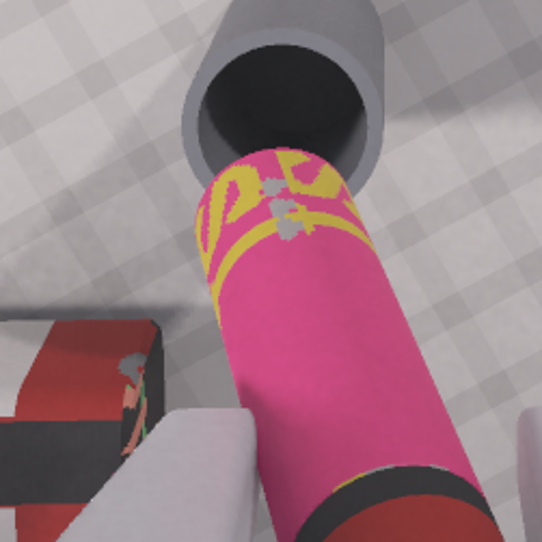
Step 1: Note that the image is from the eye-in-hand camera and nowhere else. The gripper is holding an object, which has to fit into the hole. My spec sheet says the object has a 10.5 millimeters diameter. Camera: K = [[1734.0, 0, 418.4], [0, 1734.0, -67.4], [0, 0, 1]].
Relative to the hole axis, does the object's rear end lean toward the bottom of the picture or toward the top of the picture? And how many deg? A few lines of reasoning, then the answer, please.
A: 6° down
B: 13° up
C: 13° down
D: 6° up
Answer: Tip at (273,216)
30 mm back along its center line: (378,512)
If it were straight, that would be at (233,402)
The difference has a component of 125.5 px toward the bottom of the picture
At about 18.99 px/mm, that's 125.5 / 18.99 = 6.6 mm
Its rear end leans asin(6.6 / 30) = 13° that way, so its tip points toward the top of the picture
So: C
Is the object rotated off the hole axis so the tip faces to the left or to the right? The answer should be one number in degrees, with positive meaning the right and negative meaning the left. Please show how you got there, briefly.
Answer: Tip at (273,216)
30 mm back along its center line: (378,512)
If it were straight, that would be at (233,402)
The difference has a component of 142.3 px to the right
At about 20.09 px/mm, that's 142.3 / 20.09 = 7.1 mm
Its rear end leans asin(7.1 / 30) = 14° that way, so its tip points to the left
So: -14
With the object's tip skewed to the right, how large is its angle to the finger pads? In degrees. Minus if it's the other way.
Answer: -14
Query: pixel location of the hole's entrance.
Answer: (282,127)
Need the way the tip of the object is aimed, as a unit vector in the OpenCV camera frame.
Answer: [-0.25, -0.35, 0.90]
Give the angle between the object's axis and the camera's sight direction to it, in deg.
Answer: 32°
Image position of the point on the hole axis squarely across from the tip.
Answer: (261,216)
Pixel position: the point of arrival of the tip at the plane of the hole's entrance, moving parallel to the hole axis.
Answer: (292,127)
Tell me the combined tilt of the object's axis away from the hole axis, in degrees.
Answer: 19°
